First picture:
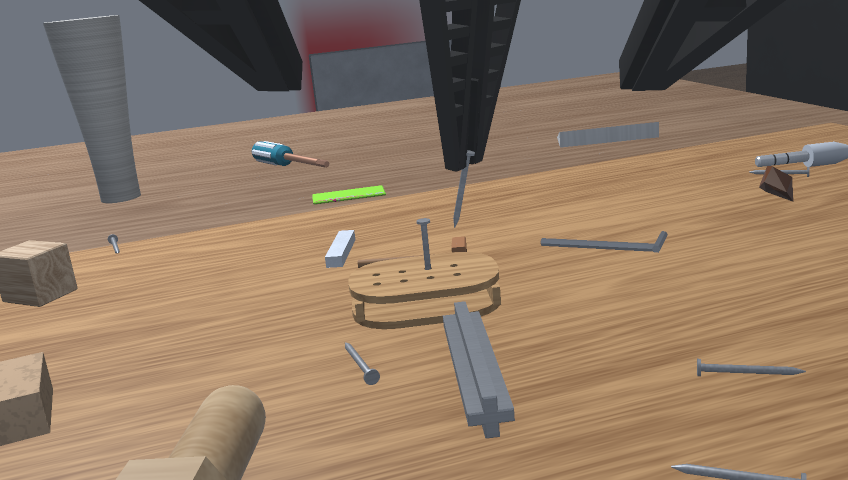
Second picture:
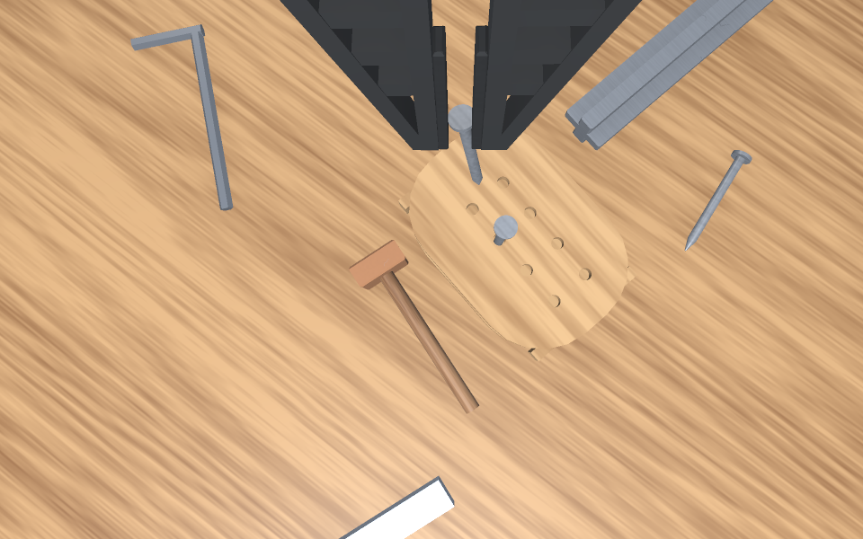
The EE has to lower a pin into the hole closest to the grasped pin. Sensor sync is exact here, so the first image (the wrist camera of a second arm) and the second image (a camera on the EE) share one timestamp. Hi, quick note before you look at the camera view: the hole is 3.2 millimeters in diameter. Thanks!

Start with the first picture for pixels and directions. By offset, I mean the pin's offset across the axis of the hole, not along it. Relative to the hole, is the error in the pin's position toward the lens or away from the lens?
Toward the lens

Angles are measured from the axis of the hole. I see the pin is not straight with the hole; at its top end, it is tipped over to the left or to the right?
It is tipped to the right.

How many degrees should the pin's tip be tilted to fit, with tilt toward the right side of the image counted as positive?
14°

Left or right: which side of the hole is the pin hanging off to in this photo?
right

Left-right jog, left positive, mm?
2 mm

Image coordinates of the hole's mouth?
(453, 265)

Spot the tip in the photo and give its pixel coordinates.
(454, 227)

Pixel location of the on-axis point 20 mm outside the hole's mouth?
(449, 218)

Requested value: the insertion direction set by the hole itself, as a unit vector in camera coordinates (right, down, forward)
[0.10, 0.95, 0.31]

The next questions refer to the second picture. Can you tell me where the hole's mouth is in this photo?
(472, 209)

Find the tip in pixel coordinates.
(478, 184)

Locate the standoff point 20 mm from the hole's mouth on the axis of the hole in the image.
(475, 192)

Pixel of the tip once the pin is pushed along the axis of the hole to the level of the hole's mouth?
(476, 198)

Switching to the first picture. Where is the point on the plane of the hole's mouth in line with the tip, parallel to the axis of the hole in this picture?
(458, 267)

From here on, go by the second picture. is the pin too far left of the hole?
no

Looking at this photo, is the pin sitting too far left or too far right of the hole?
It's sitting too far right.

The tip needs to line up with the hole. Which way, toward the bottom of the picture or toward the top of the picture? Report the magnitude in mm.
down, 3 mm
